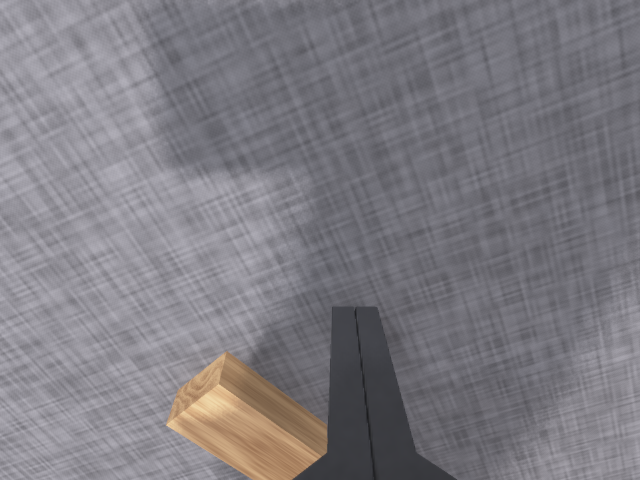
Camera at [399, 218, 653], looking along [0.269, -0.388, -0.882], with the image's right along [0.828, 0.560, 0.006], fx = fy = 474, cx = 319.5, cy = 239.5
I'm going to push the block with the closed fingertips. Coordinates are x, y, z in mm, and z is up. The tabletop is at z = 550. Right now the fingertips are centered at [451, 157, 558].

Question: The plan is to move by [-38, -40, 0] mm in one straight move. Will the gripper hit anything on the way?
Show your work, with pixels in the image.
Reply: Path of the gripper's tip: [352, 342] to [147, 377]
Height above the table: 8 mm to 8 mm
After 25 mm, a finger hits the block at [238, 400].
Answer: Yes

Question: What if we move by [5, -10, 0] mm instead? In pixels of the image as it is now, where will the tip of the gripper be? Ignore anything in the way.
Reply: [347, 375]

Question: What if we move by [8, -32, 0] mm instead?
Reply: [309, 428]
